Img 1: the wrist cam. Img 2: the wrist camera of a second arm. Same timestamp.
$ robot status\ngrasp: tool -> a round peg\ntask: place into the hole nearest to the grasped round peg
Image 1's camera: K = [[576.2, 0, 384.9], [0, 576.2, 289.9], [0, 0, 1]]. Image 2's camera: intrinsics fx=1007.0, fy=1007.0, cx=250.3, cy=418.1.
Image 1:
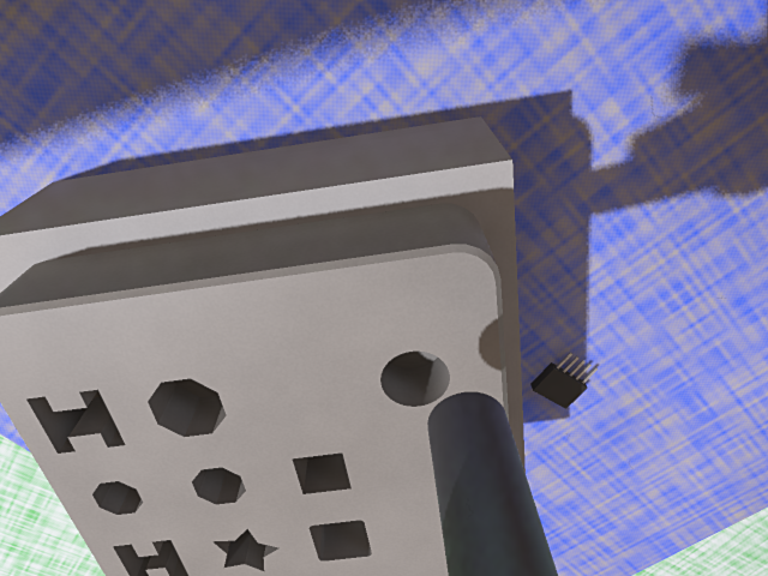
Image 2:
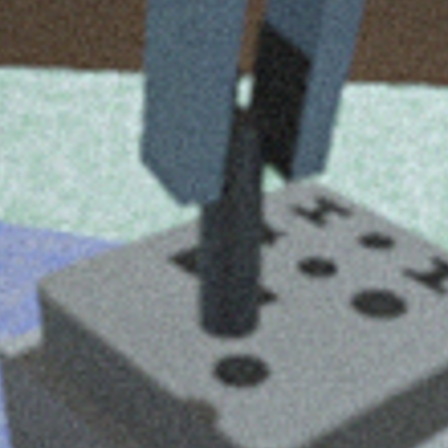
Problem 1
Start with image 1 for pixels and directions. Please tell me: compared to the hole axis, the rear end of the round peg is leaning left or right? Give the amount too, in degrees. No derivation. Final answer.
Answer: 1° right
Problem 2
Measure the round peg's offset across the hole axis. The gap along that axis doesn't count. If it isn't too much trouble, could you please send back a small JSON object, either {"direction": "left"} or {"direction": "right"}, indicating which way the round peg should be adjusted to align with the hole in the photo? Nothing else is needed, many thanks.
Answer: {"direction": "left"}
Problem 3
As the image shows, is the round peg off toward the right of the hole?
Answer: Yes
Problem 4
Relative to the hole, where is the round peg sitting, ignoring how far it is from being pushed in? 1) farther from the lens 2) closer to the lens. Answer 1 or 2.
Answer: 2
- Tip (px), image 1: [466, 422]
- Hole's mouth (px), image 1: [415, 379]
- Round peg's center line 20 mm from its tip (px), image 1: [484, 499]
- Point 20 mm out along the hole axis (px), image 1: [420, 435]
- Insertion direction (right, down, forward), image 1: [-0.02, -0.48, 0.87]
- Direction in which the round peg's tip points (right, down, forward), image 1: [-0.03, -0.48, 0.88]
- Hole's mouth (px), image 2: [240, 370]
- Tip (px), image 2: [229, 322]
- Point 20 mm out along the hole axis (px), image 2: [243, 313]
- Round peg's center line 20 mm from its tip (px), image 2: [230, 258]
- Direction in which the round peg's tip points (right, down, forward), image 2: [-0.03, 0.77, 0.64]
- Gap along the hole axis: 0.0240 m
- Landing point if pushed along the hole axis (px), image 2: [226, 393]
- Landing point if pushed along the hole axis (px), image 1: [453, 356]
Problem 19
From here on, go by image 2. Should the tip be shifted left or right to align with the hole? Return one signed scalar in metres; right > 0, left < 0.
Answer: 0.0038
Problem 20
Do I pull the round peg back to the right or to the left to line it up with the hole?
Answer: right
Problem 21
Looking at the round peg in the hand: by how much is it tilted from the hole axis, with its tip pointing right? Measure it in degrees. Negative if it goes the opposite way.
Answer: 1
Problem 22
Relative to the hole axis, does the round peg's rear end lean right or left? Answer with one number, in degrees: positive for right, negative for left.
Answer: -1
